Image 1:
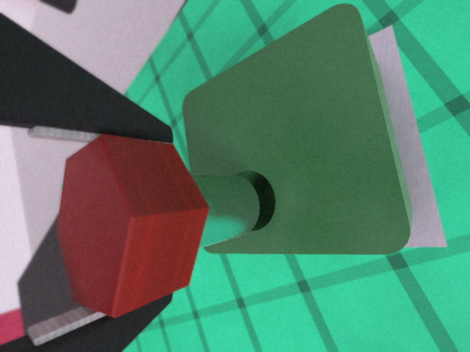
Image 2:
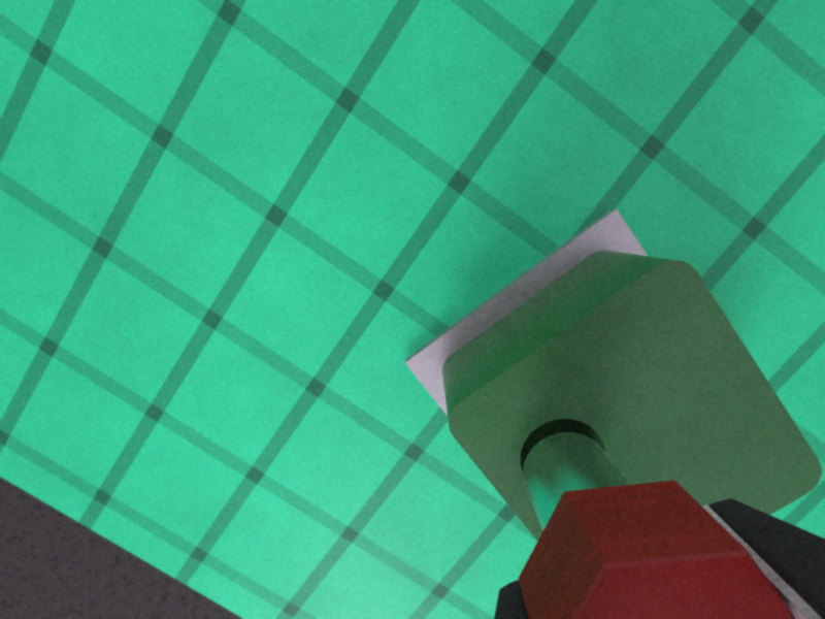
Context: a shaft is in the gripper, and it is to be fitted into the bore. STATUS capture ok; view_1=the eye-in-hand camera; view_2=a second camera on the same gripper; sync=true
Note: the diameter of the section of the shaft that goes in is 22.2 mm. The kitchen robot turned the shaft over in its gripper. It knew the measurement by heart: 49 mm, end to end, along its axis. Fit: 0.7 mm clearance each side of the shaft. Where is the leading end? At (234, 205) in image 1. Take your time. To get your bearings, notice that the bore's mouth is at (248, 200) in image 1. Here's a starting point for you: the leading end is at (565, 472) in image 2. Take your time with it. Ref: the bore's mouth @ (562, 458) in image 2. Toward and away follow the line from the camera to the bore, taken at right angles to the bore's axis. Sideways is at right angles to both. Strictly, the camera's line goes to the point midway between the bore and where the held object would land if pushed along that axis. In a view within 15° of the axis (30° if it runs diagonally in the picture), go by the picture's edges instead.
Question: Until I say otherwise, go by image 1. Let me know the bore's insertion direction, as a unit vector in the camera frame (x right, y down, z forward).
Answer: [0.61, 0.00, 0.80]

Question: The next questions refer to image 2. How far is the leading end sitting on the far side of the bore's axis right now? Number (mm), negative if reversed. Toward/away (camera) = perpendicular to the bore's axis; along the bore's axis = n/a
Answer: -1.3

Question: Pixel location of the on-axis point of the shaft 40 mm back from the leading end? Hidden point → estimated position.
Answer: (646, 606)

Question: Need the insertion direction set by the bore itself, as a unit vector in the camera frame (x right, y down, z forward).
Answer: [0.03, -0.20, 0.98]

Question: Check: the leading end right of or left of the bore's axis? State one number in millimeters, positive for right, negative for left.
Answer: -1.2

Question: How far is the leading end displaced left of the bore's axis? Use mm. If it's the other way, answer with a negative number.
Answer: +1.2

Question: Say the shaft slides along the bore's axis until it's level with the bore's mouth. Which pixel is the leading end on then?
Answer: (556, 456)

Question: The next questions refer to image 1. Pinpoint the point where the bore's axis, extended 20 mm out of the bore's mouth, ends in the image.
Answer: (213, 205)

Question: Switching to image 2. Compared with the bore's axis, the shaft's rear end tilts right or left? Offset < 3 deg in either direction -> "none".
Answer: none

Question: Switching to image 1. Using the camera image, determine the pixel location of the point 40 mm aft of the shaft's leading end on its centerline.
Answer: (127, 219)

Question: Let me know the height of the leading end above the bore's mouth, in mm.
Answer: 7.6 mm

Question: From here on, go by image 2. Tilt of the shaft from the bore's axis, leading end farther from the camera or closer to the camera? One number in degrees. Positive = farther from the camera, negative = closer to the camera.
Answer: +1

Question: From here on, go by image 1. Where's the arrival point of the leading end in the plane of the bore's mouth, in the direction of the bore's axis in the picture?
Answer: (245, 203)

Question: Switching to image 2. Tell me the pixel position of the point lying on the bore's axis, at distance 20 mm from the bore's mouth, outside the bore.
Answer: (590, 505)
